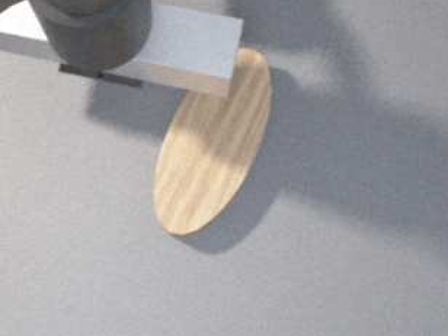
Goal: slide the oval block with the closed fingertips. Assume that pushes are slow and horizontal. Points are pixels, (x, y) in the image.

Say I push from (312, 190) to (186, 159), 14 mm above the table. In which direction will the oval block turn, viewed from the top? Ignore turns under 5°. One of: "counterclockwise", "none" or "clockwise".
clockwise
